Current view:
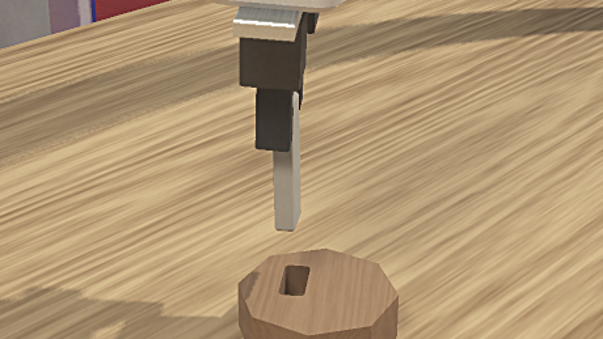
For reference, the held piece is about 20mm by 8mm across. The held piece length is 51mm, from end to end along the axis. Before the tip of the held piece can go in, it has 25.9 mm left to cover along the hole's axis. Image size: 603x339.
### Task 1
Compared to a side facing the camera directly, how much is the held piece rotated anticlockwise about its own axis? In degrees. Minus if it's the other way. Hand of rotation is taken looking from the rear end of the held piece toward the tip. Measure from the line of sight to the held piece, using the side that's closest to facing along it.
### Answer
-8
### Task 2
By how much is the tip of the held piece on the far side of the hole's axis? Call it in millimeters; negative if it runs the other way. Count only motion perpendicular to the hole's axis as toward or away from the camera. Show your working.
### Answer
Tip at (288, 223), hole at (294, 280)
Gap along the axis ≈ 25.9 mm
Pushed straight in, it lands at (288, 279)
Its miss has a component of 0.3 px further from the camera
Scale that way ≈ 1.34 px/mm
Offset = 0.3 / 1.34 = 0.2 mm
So: 0.2
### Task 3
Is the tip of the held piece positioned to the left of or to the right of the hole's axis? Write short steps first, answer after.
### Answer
Tip at (288, 223), hole at (294, 280)
Gap along the axis ≈ 25.9 mm
Pushed straight in, it lands at (288, 279)
Its miss has a component of 6.6 px to the left
Scale that way ≈ 2.5 px/mm
Offset = 6.6 / 2.5 = 2.6 mm
So: Left
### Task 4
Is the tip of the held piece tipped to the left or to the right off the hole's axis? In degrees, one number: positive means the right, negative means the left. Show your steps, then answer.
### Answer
Tip at (288, 223)
20 mm back along its center line: (287, 174)
If it were straight, that would be at (288, 177)
The difference has a component of 1.4 px to the left
At about 2.59 px/mm, that's 1.4 / 2.59 = 0.5 mm
Its rear end leans asin(0.5 / 20) = 1° that way, so its tip points to the right
So: 1
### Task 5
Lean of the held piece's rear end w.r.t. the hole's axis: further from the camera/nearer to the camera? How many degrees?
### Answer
Further, 8 degrees
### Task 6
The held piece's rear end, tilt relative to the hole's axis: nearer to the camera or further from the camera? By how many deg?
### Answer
Further, 8 degrees
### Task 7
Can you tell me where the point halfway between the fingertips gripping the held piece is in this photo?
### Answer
(279, 123)
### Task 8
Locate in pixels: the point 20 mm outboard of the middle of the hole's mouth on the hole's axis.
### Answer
(294, 236)
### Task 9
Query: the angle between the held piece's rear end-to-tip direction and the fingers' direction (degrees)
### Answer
16 degrees
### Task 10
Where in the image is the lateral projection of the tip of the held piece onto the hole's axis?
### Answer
(295, 223)
